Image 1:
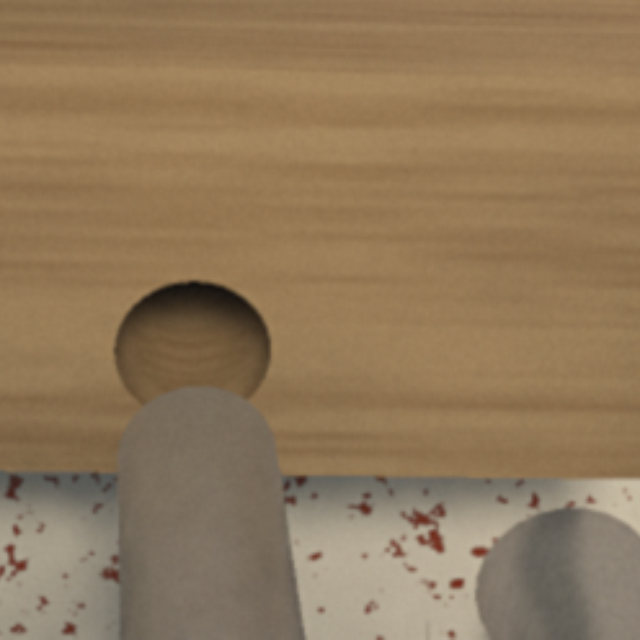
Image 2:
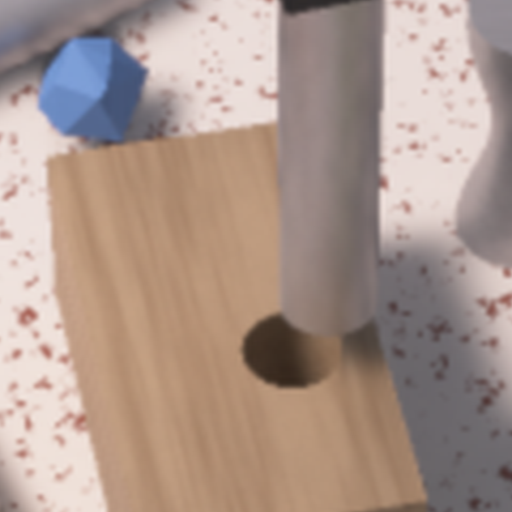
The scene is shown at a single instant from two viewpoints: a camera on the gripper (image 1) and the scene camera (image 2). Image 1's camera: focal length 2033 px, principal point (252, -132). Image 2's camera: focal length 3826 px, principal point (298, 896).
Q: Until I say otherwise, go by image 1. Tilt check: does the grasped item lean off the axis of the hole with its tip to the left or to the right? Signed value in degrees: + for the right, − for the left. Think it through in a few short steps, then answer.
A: Tip at (196, 447)
20 mm back along its center line: (205, 557)
If it were straight, that would be at (198, 557)
The difference has a component of 7.0 px to the right
At about 10.11 px/mm, that's 7.0 / 10.11 = 0.7 mm
Its back end leans asin(0.7 / 20) = 2° that way, so its tip points to the left
Final answer: -2
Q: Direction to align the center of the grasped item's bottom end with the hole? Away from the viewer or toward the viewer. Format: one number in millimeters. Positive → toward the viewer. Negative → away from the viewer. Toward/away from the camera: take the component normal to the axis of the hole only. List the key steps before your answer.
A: Image 1: tip at (196, 447), hole at (192, 351)
Image 2: tip at (328, 307), hole at (292, 349)
Let g be the gap along the axis, d the offset away from image 1's camera, and s the offset to the right in image 1
s ≈ 0.1 mm
In image 1 it looks 10.1 mm out along the axis: 0.49 g + 0.87 d = 10.1
In image 2 it looks 6.2 mm across the axis (right is positive): 0.96 d - 0.27 s = 6.2
Solving: g = 9.1 mm, d = 6.5 mm
Final answer: 6.5
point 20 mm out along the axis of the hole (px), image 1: (194, 449)
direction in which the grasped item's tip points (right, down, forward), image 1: [-0.07, -0.27, 0.96]
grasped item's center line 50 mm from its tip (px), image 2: (330, 95)
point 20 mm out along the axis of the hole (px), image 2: (293, 273)
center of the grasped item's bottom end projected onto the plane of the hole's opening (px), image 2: (327, 342)
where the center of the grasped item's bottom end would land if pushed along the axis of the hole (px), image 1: (195, 402)
